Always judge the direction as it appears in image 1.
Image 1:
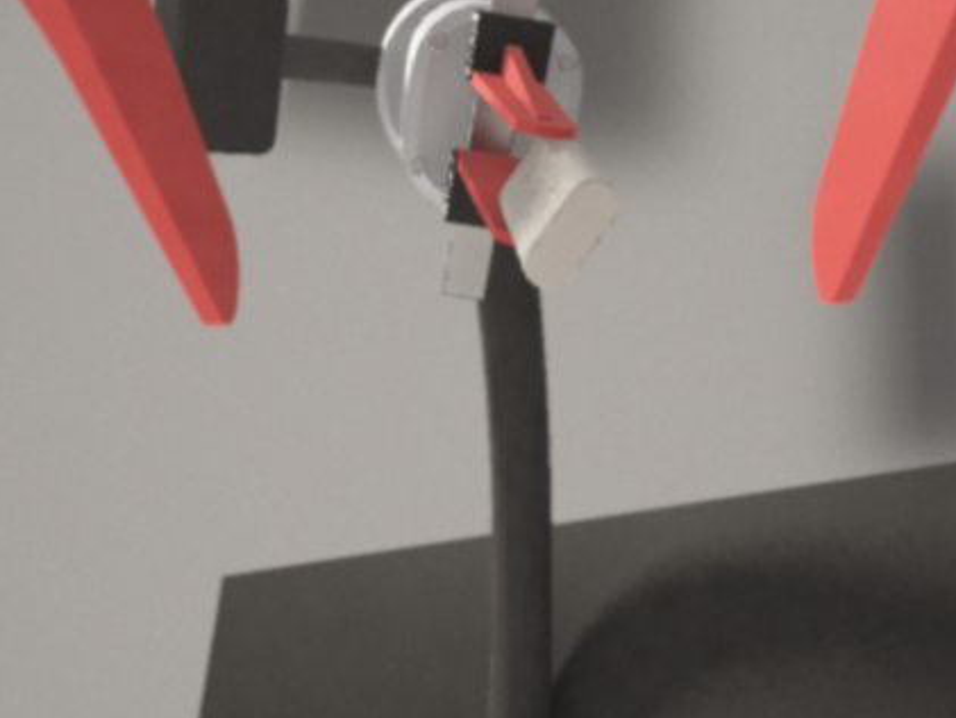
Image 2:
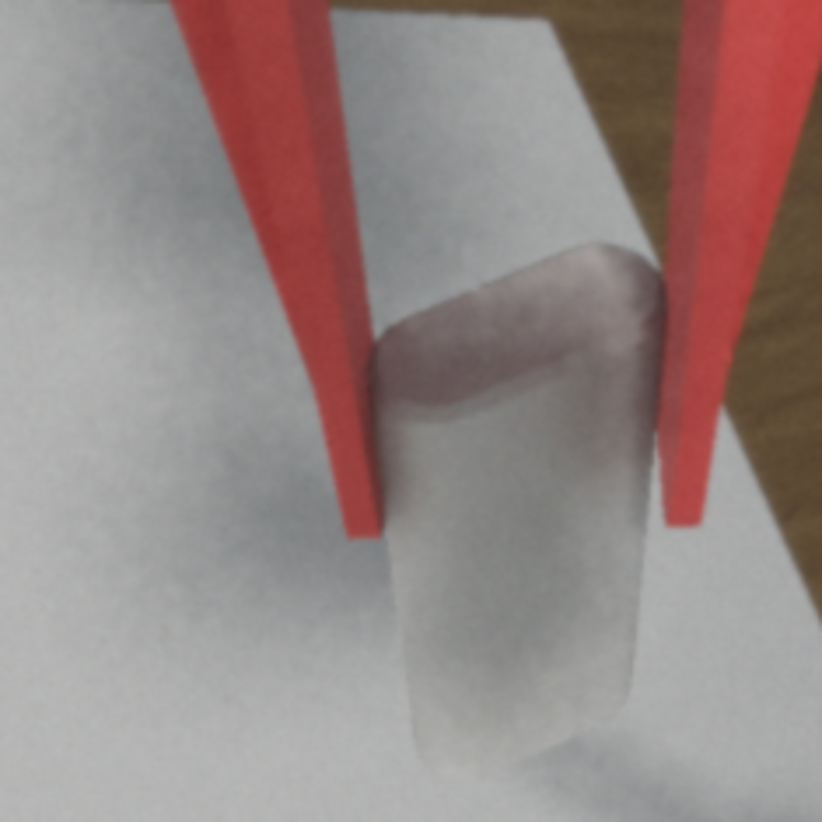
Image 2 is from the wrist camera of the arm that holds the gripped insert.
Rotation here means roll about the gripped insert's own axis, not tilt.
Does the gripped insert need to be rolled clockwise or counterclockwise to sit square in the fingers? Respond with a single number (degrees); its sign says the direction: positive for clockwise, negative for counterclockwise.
-26

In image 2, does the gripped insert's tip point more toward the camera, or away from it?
Away

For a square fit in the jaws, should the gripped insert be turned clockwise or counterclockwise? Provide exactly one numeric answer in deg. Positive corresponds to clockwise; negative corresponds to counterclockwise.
-26
